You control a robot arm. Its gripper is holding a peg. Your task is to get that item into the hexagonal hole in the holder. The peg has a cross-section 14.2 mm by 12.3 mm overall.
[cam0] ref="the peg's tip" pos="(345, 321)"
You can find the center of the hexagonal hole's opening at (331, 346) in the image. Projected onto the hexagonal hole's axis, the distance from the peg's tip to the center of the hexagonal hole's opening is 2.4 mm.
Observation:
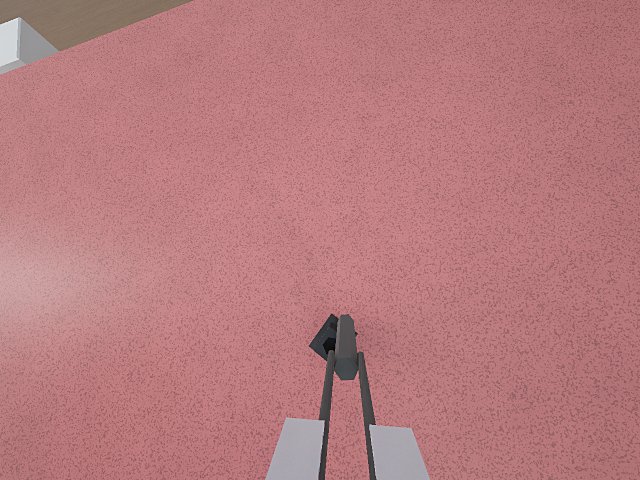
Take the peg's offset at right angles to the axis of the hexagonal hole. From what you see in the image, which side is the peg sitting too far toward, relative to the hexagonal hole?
The right
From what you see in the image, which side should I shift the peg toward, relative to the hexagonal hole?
The left
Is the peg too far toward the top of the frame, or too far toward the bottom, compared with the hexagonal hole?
Too far toward the top
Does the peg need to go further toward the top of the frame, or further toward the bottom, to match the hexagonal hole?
Further toward the bottom
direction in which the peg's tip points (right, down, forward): [0.13, 0.00, 0.99]
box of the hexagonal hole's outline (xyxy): [323, 337, 340, 355]
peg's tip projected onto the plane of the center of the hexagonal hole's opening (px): (345, 321)
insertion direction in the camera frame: [0.12, 0.23, 0.97]
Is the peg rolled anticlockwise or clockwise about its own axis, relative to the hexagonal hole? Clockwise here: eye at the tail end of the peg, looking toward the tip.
anticlockwise
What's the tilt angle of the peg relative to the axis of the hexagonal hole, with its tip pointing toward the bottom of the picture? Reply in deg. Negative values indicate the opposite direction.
-13
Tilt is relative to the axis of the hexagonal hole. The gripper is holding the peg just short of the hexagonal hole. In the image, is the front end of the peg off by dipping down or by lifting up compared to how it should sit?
up
